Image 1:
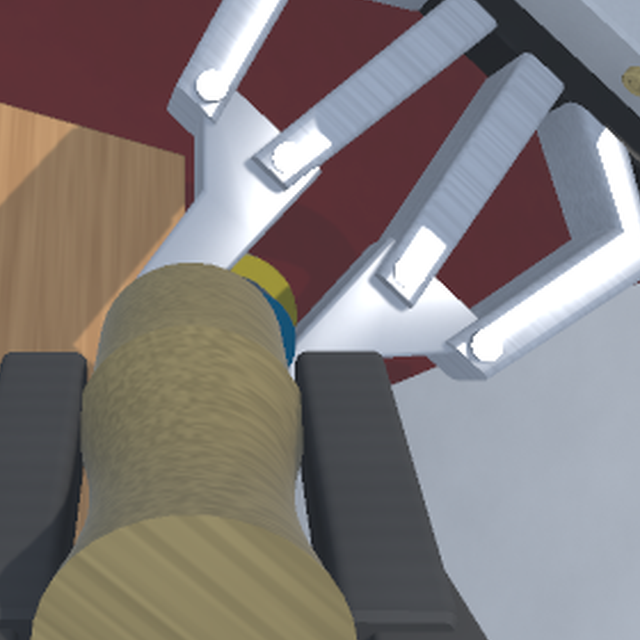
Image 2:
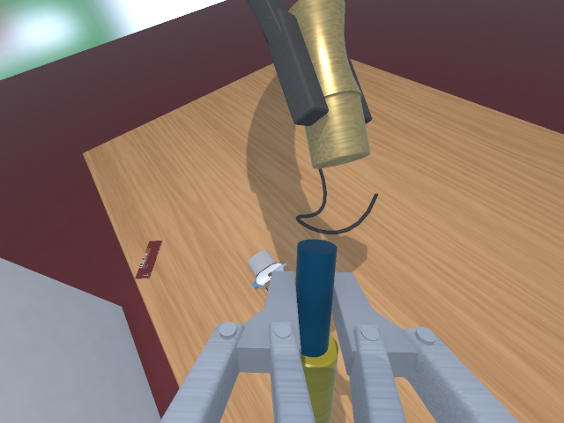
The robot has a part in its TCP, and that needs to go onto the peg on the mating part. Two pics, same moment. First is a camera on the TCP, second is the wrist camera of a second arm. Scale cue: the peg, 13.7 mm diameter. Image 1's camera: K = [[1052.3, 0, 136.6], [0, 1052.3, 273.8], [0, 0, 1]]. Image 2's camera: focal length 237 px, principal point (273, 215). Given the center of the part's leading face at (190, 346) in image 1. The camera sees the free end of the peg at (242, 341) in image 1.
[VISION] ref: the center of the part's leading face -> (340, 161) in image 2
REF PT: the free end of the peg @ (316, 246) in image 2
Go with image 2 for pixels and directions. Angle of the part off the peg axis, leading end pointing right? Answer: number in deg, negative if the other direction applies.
15
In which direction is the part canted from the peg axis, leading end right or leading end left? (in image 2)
right
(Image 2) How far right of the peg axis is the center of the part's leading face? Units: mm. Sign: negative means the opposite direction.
5.7
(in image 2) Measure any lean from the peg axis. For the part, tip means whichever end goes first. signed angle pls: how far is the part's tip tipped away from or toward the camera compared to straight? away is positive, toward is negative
-10°
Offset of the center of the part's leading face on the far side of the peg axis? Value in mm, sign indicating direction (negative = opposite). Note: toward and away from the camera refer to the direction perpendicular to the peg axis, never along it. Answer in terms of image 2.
3.9
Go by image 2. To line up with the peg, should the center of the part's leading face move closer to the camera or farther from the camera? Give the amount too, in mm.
closer, 3.9 mm
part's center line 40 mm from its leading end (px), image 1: (192, 594)
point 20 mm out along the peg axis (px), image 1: (250, 360)
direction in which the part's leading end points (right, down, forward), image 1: [0.04, -0.34, 0.94]
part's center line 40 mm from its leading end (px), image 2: (316, 37)
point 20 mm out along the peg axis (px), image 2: (320, 188)
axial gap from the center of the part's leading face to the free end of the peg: 28.6 mm
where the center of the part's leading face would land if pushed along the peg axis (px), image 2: (333, 243)
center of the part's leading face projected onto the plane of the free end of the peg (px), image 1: (192, 322)
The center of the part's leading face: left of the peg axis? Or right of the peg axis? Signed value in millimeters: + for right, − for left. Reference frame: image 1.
-6.5
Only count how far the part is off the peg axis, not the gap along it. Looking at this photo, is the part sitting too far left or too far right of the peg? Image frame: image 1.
It's sitting too far left.
